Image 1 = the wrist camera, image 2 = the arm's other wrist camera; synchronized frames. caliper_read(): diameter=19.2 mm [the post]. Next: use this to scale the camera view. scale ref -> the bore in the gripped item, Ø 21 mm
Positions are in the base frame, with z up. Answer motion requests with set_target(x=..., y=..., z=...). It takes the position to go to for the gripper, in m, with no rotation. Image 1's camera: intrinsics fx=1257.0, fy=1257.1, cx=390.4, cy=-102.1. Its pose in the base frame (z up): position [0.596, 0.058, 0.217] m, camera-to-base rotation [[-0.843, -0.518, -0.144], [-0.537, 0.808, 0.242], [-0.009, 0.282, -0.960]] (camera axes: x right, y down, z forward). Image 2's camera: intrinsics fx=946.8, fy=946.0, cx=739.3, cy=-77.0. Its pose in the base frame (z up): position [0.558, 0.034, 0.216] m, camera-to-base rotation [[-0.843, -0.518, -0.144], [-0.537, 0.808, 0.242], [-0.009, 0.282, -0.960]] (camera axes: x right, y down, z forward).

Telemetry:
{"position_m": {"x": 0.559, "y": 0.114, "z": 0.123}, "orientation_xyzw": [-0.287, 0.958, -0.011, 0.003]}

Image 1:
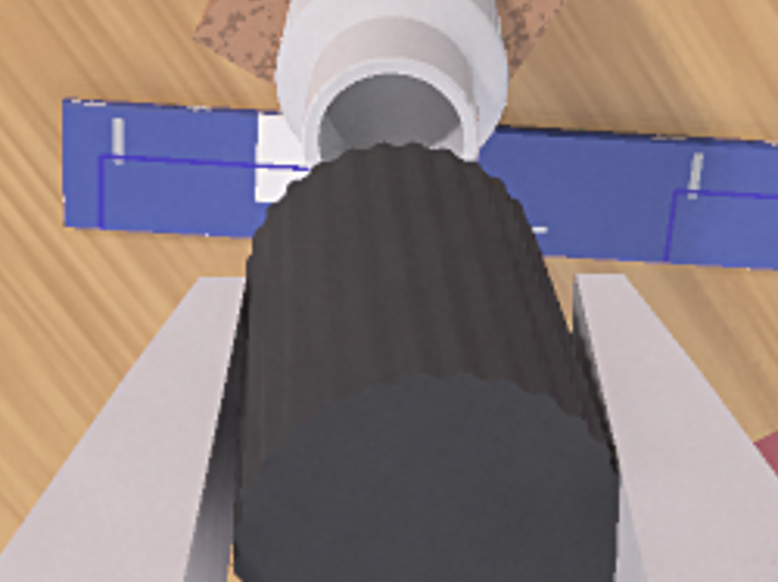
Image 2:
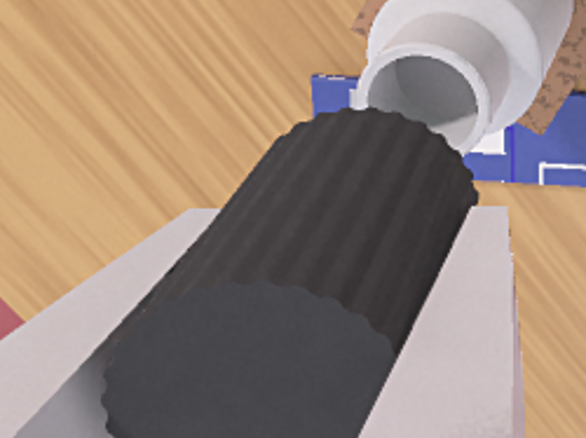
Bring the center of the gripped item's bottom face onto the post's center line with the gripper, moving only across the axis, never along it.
set_target(x=0.560, y=0.112, z=0.123)
